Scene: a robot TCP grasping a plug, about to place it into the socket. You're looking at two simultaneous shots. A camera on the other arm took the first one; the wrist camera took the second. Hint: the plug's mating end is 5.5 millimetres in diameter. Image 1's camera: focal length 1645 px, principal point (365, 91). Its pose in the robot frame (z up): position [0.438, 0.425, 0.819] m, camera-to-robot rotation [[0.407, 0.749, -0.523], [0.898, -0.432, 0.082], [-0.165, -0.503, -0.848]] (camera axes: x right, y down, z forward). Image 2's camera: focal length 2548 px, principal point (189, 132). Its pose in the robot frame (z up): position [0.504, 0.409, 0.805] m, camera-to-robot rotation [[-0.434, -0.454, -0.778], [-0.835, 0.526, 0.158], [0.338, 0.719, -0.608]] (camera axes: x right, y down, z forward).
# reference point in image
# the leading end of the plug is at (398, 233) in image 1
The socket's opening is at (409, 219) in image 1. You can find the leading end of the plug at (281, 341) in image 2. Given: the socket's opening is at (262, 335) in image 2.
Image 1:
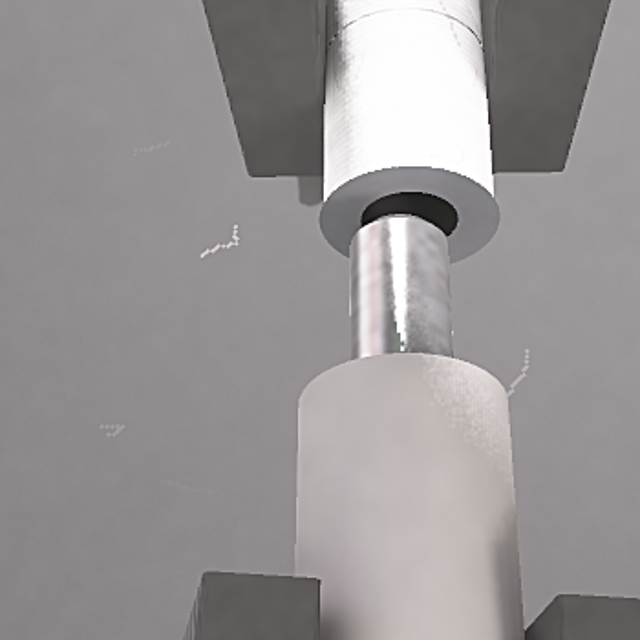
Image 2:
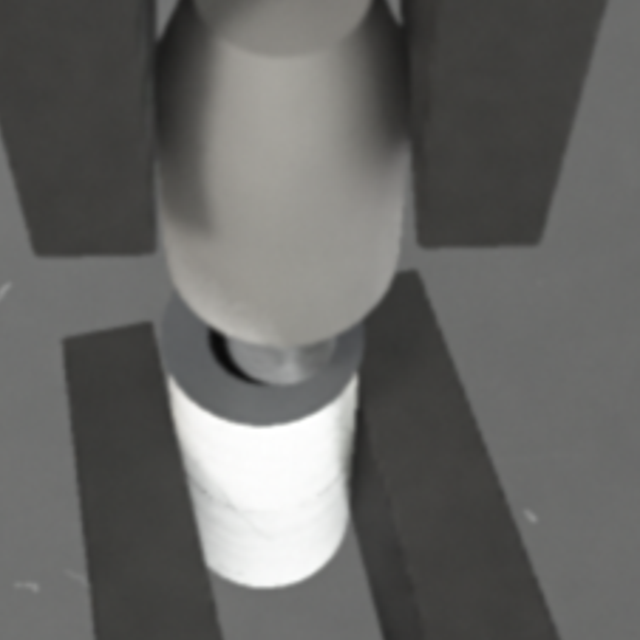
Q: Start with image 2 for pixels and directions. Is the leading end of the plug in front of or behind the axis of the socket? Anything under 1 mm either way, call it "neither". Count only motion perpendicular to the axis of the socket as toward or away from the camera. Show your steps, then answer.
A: Image 2: tip at (281, 341), socket at (262, 335)
Image 1: tip at (398, 233), socket at (409, 219)
Let g be the gap along the axis, d the offset away from image 2's camera, and s the offset to the right in image 2
s ≈ 1.0 mm
In image 2 it looks -0.3 mm out along the axis: 0.43 g + 0.9 d - 0.01 s = -0.3
In image 1 it looks 0.8 mm out along the axis: 0.82 g + 0.56 d - 0.13 s = 0.8
Solving: g = 2.0 mm, d = -1.3 mm
So: In front
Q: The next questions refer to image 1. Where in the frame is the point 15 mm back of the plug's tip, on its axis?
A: (405, 476)
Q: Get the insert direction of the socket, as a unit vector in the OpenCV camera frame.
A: [-0.01, -0.77, 0.64]
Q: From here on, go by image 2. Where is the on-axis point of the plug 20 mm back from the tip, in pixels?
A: (281, 145)
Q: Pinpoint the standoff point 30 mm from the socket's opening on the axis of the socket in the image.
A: (258, 22)
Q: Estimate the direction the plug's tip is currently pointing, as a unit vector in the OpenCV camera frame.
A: [0.03, 0.50, 0.86]
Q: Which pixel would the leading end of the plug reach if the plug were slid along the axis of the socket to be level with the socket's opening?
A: (281, 358)
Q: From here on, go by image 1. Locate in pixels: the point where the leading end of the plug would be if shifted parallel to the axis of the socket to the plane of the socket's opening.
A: (398, 204)
